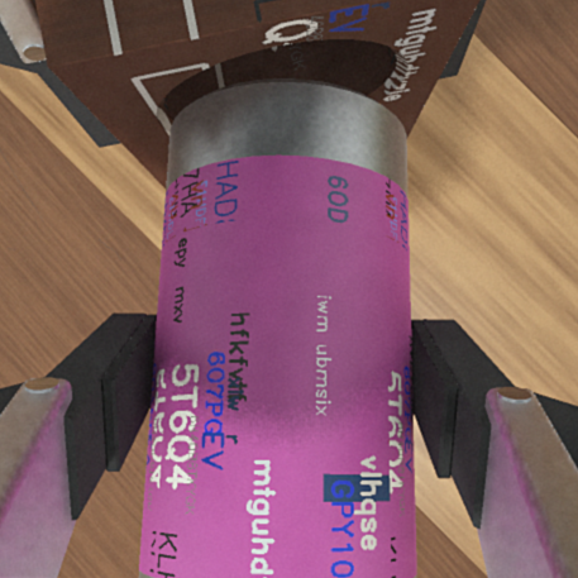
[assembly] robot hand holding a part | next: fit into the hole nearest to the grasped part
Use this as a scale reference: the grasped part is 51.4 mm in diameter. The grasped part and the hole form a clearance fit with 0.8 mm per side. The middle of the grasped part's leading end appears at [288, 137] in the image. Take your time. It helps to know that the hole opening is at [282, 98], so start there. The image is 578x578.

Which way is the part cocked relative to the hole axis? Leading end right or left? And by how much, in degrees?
12° right

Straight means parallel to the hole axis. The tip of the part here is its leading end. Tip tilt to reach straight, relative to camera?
12° toward the camera.

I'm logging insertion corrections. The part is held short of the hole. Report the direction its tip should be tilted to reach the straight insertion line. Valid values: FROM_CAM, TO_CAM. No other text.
TO_CAM

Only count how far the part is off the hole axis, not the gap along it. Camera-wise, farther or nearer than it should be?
Nearer

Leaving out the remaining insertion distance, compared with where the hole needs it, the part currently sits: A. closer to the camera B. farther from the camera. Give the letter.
A
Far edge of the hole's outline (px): [289, 132]
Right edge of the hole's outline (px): [398, 73]
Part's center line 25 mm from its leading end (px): [285, 245]
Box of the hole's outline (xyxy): [165, 44, 398, 139]
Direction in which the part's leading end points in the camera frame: [0.02, -0.97, 0.25]
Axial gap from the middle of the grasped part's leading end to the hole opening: 10 mm
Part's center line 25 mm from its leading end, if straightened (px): [310, 248]
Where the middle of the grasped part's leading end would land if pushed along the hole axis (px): [279, 94]
